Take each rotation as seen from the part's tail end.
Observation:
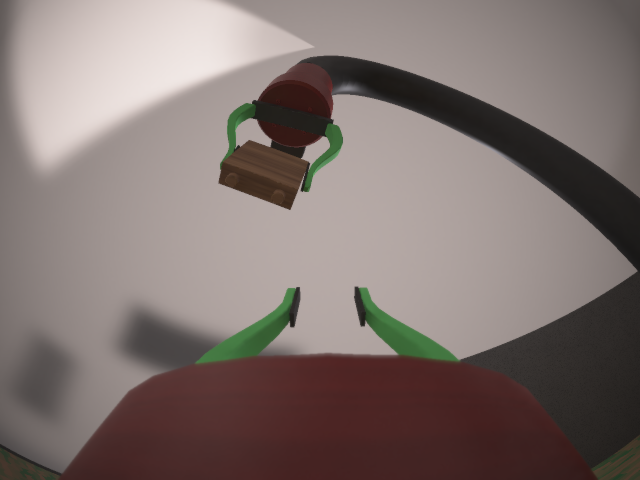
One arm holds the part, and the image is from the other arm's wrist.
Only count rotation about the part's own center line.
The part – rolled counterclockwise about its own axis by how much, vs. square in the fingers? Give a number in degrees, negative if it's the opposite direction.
+6

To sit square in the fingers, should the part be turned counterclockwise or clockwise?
Clockwise
